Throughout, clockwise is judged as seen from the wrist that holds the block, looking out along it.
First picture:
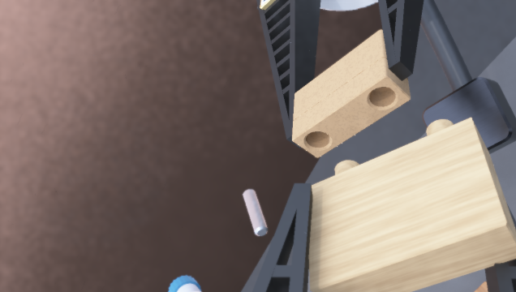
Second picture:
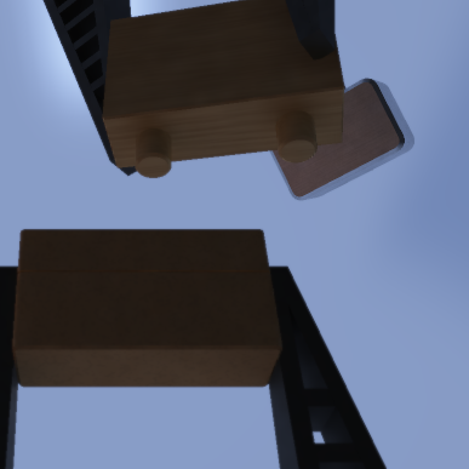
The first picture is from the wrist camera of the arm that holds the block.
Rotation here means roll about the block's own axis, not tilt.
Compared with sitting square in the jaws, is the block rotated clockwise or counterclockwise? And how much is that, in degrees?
Counterclockwise, 28°
